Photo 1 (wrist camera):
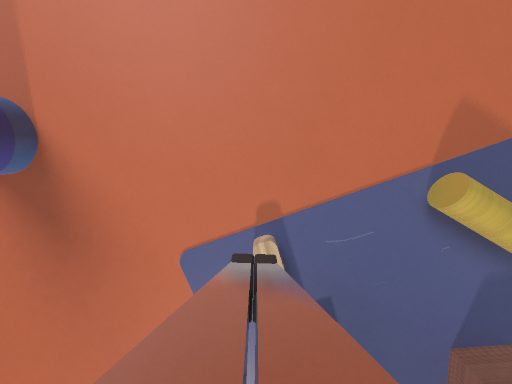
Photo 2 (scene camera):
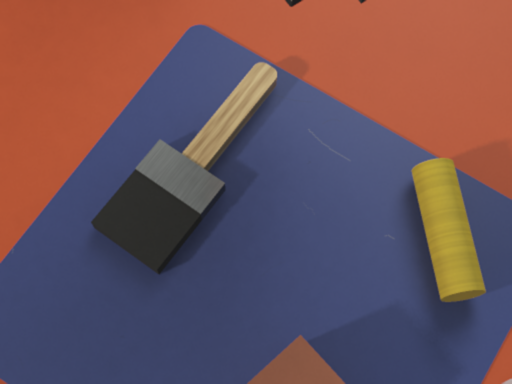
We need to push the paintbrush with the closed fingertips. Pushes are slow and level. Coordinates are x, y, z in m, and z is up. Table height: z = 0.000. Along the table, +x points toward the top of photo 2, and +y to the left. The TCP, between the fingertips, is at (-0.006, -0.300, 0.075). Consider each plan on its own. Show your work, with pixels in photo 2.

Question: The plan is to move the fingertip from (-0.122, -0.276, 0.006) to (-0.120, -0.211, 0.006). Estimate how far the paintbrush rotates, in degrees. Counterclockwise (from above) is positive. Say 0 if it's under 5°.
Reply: Center of mass: (185, 173)
Path: (251, 206) to (150, 203)
Looking along the push, its line passes 0.022 m left of the center of mass.
Pushing on the left turns it clockwise.
Answer: -25

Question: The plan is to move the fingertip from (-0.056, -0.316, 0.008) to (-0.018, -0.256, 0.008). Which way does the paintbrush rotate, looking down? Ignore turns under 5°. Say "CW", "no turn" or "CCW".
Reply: Center of mass: (185, 173)
Path: (309, 114) to (222, 65)
Looking along the push, its line passes 0.080 m right of the center of mass.
Pushing on the right turns it counterclockwise.
Answer: CCW
